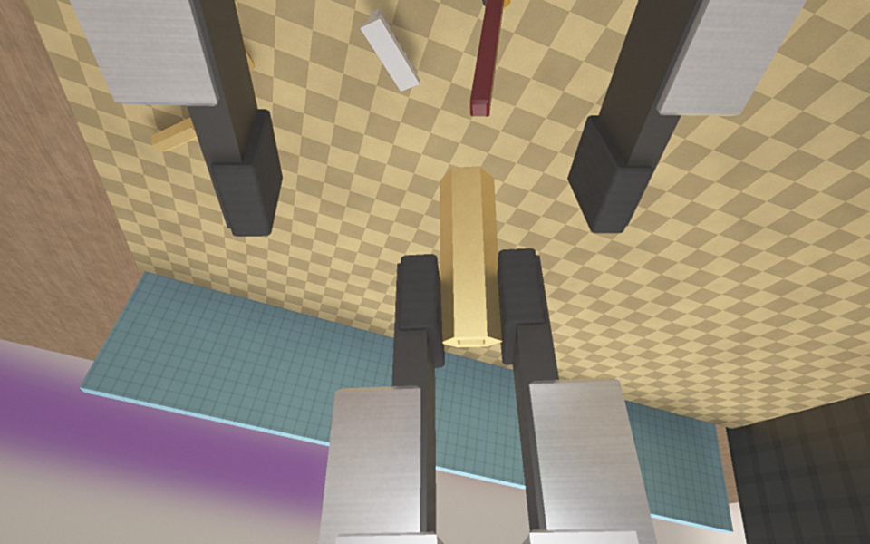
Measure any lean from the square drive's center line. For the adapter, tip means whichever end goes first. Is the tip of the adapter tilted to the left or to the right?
The tip is tilted to the left.
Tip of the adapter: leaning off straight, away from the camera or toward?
Toward
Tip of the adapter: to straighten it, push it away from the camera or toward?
Away
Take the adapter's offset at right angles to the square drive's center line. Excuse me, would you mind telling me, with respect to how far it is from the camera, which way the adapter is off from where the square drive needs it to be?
Too near the camera
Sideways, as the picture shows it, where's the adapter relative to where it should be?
Too far left
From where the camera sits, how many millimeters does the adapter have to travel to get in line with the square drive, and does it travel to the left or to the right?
0.8 mm, to the right
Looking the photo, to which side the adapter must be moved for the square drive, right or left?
Right
